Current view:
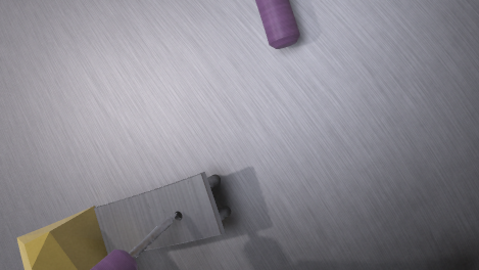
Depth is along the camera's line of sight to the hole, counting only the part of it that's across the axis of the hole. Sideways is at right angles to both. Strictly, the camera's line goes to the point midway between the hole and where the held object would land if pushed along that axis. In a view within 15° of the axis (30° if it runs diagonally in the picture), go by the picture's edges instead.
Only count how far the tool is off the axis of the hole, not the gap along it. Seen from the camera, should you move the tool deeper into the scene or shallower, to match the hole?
Deeper
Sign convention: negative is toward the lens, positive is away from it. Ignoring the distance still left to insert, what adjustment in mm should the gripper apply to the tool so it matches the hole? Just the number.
1.5
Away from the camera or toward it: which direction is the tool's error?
Toward the camera.
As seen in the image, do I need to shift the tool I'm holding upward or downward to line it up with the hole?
downward
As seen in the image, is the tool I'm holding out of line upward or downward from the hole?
upward
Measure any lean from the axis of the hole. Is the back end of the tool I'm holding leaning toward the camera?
No.
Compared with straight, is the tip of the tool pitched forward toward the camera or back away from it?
The tip is pitched forward toward the camera.
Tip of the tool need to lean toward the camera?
No
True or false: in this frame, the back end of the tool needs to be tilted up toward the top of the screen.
True
